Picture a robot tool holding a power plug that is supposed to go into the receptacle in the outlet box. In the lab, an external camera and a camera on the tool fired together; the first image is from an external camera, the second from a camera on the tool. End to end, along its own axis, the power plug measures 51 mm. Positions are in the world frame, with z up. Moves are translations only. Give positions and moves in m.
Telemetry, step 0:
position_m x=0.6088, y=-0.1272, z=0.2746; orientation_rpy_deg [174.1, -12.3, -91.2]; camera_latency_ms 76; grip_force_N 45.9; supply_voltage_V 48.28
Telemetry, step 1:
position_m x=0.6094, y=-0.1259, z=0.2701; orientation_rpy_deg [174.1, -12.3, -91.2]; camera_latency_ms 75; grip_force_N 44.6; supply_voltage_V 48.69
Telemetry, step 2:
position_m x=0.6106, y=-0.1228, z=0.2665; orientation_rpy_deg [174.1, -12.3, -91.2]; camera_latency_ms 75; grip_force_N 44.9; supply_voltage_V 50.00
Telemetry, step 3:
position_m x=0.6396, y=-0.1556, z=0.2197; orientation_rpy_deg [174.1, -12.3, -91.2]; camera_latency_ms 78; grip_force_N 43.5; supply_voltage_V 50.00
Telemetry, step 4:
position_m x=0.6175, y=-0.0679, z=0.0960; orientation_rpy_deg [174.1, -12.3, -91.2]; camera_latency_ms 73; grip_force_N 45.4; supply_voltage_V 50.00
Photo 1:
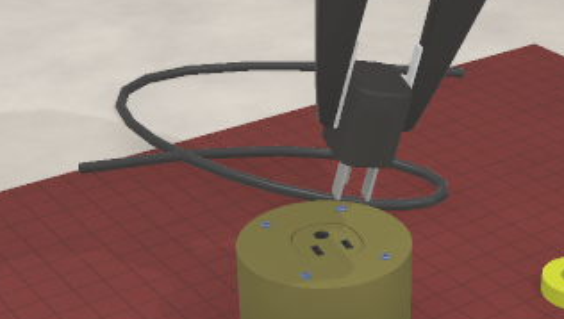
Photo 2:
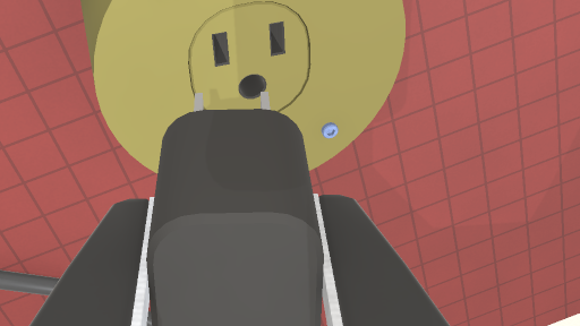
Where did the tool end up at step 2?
x=0.6106, y=-0.1228, z=0.2665
